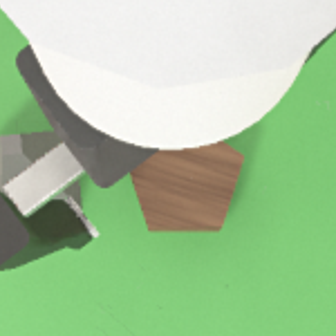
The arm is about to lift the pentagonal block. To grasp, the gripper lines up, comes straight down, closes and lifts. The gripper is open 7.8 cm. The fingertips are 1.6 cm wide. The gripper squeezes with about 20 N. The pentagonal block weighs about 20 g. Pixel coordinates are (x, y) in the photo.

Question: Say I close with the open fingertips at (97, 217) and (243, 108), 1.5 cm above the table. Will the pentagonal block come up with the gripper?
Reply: Yes.
